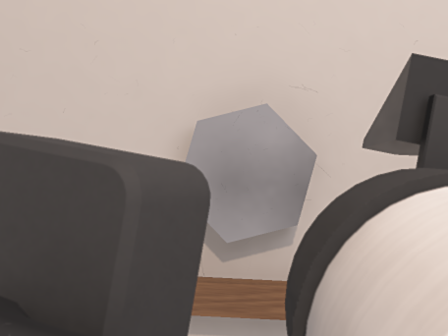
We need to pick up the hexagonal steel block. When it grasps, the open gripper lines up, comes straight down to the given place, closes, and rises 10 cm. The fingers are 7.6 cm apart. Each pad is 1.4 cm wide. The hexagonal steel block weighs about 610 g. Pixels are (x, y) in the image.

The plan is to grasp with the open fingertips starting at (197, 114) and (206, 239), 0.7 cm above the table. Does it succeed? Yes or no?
No
